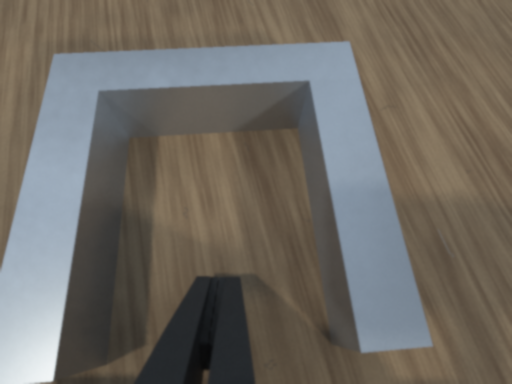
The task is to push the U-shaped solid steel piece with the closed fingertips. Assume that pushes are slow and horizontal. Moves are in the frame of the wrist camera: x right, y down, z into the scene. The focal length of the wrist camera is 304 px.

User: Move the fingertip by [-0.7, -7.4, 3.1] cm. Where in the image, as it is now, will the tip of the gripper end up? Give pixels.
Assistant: [211, 90]

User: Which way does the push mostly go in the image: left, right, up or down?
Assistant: up

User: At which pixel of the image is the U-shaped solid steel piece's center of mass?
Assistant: [211, 162]

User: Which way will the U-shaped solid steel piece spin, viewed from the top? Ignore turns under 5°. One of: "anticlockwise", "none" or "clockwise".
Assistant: none

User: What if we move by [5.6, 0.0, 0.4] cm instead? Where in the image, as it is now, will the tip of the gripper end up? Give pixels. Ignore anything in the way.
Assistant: [391, 284]
